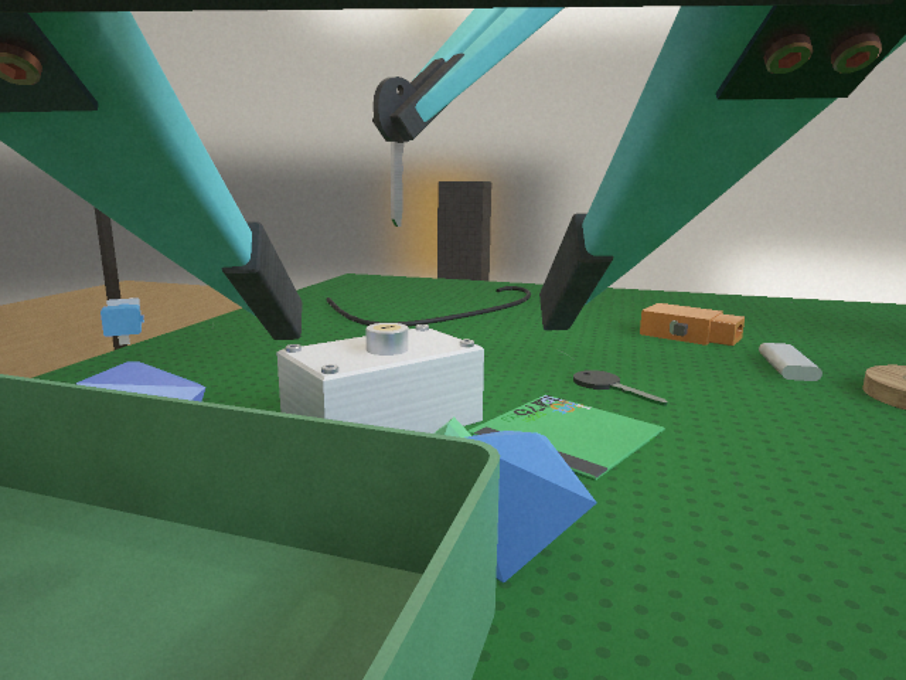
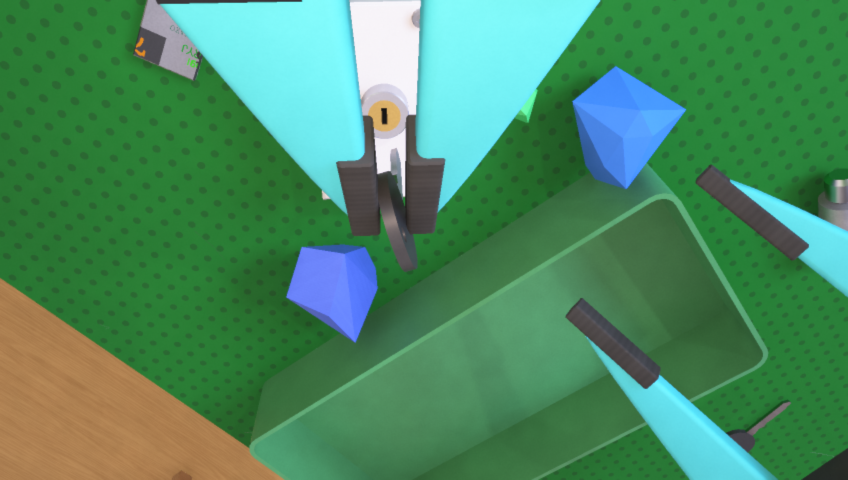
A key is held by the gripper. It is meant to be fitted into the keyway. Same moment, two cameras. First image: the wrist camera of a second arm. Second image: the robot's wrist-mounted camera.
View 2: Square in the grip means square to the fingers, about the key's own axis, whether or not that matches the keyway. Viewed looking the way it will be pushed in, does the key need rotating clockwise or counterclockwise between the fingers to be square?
clockwise
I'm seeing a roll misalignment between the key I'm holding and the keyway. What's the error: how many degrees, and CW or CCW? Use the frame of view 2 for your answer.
16° CCW
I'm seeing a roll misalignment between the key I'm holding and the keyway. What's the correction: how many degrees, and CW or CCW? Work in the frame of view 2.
16° CW
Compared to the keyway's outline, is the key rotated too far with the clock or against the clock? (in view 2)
against
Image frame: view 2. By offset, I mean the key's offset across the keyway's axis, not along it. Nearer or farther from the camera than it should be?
nearer
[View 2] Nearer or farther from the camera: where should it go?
farther
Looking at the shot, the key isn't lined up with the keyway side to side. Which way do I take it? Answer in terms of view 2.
Left
